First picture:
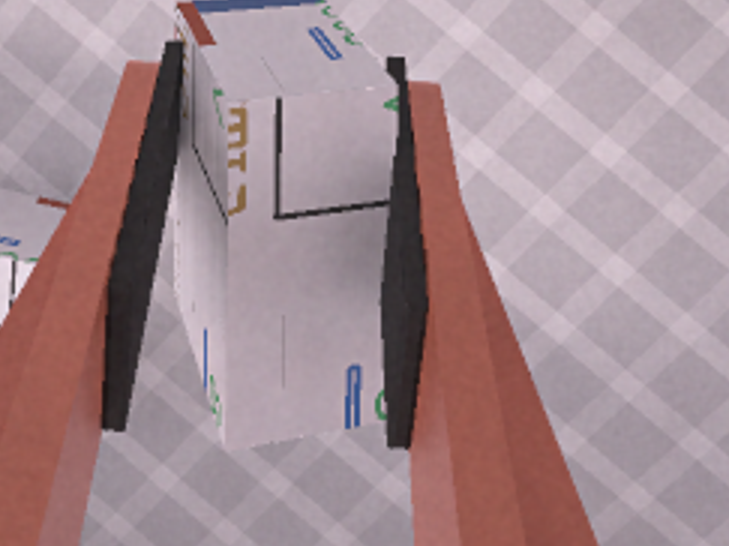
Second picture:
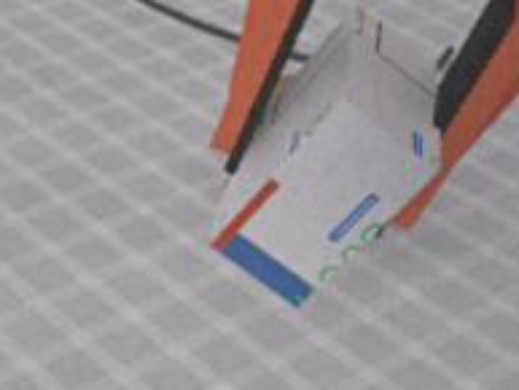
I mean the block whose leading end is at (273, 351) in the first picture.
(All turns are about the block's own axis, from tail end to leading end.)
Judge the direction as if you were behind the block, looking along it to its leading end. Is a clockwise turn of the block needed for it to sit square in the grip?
yes
